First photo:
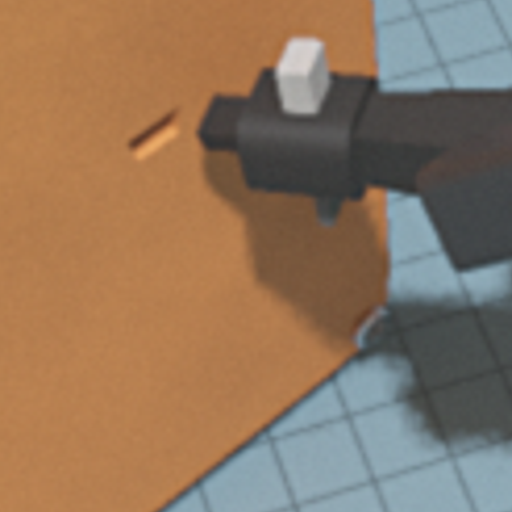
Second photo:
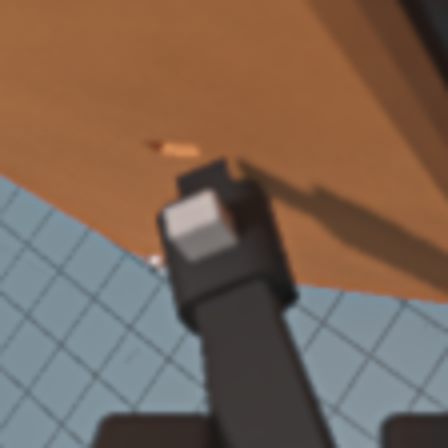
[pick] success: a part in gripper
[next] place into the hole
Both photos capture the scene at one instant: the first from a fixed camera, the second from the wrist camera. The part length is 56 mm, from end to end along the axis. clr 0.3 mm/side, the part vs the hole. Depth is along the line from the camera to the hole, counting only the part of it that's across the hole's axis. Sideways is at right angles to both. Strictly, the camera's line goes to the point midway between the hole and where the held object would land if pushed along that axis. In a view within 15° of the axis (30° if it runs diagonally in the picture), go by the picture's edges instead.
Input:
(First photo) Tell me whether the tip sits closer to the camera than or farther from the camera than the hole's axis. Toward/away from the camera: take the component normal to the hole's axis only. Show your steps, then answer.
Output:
The first photo: tip at (206, 123), hole at (156, 135)
The second photo: tip at (204, 172), hole at (173, 149)
Let g be the gap along the axis, d the offset away from the first photo's camera, and s the offset downward in the first photo
s ≈ -3.5 mm
In the first photo it looks 2.6 mm out along the axis: 0.83 g + 0.55 d + 0.01 s = 2.6
In the second photo it looks 3.3 mm across the axis (right is positive): 0.85 d - 0.53 s = 3.3
Solving: g = 2.0 mm, d = 1.7 mm
Final answer: farther
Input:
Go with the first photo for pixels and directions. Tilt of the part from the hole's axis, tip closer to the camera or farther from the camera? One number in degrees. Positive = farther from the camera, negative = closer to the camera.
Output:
-8
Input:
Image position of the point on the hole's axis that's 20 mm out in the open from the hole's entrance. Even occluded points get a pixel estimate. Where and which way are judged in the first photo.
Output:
(311, 267)
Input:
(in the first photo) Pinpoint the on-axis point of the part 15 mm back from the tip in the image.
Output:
(371, 138)
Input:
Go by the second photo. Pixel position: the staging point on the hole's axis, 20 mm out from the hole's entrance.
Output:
(116, 356)
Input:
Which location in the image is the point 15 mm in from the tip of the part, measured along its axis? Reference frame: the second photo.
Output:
(240, 309)
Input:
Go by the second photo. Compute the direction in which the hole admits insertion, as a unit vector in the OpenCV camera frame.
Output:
[0.21, -0.91, 0.35]
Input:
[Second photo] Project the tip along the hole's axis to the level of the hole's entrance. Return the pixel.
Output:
(209, 152)
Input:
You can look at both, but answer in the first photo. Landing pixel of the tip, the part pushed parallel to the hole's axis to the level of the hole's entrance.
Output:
(191, 110)
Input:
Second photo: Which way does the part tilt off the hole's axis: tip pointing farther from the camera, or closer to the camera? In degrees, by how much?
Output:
25 degrees farther
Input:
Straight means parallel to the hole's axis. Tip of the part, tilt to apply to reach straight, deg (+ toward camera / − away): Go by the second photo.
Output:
25°
